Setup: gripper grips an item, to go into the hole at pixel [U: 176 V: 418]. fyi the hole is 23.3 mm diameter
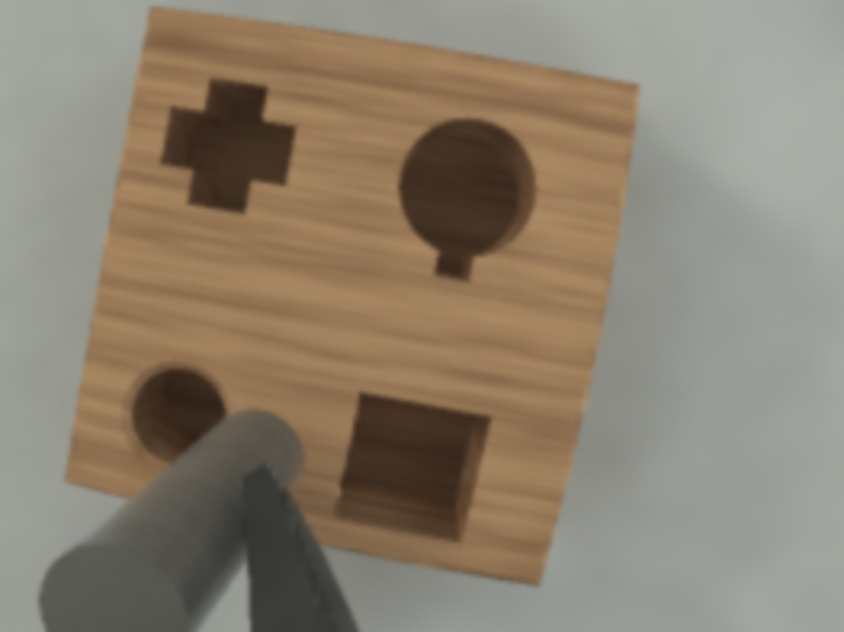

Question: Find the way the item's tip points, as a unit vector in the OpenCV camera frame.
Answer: [0.28, -0.01, 0.96]
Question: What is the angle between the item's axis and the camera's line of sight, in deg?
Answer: 21 degrees
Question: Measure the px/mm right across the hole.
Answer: 4.1
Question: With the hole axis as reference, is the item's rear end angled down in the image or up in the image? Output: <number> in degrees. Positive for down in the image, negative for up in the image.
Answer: 3
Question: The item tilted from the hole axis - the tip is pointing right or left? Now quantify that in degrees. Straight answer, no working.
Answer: right, 4 degrees
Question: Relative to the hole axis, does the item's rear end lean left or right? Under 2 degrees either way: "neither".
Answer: left
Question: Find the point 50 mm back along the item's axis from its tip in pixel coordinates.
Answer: [188, 533]
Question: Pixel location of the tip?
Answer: [255, 457]
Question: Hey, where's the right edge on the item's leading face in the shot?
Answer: [304, 460]
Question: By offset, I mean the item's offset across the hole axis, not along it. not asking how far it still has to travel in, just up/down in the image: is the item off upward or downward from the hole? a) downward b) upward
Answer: a
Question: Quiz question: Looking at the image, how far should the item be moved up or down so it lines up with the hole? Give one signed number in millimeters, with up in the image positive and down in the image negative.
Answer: +6.6 mm
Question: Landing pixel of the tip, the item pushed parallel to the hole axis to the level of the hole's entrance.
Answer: [261, 449]
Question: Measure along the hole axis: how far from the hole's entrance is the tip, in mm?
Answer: Can't tell exactly at this size: probably 2 to 26 mm. A closer look would help.
